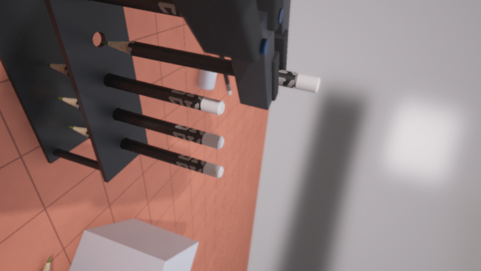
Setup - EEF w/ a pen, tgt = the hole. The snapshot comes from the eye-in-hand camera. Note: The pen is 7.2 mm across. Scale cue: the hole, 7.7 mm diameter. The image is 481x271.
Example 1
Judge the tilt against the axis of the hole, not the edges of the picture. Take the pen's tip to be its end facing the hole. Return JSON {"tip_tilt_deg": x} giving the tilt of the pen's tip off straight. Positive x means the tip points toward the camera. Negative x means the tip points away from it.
{"tip_tilt_deg": 4}

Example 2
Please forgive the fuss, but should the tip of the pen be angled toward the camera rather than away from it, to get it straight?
No

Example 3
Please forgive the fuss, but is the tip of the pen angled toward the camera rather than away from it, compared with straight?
Yes

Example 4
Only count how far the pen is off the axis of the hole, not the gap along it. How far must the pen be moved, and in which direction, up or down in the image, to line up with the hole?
0.9 mm up

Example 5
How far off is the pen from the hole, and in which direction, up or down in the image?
0.9 mm down

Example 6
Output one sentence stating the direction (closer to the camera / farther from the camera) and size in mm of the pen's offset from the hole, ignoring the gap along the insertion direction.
The pen is 1.3 mm farther from the camera.

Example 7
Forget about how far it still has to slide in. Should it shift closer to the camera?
Yes
